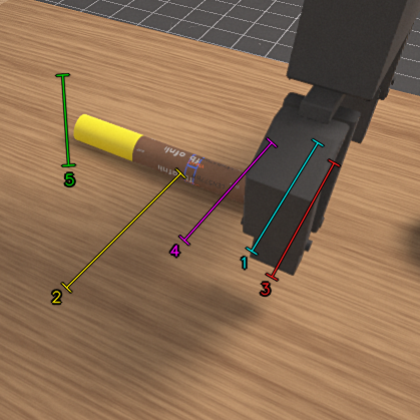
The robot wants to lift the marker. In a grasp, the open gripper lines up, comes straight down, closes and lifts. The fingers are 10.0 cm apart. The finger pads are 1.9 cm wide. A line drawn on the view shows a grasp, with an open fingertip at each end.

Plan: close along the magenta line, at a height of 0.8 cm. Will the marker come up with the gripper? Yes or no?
Yes
